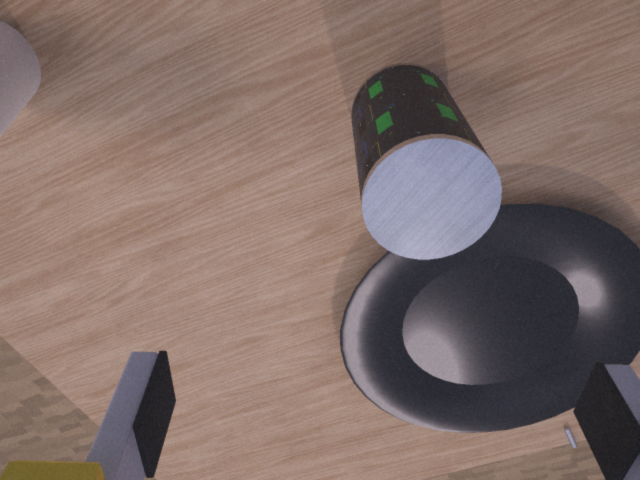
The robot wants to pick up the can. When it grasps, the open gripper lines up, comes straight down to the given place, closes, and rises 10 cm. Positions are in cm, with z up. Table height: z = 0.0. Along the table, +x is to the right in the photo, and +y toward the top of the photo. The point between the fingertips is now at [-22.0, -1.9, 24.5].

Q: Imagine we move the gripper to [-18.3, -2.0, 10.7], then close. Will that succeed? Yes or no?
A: Yes

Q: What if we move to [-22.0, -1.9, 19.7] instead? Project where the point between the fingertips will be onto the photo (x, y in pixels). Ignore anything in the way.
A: [366, 269]

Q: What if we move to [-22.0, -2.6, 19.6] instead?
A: [365, 284]

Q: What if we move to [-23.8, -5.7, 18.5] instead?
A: [314, 328]

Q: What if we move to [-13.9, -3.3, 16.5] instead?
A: [560, 252]

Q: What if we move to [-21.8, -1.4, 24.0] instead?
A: [383, 355]

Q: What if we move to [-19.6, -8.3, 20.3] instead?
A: [418, 410]

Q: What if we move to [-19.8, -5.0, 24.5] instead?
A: [445, 454]
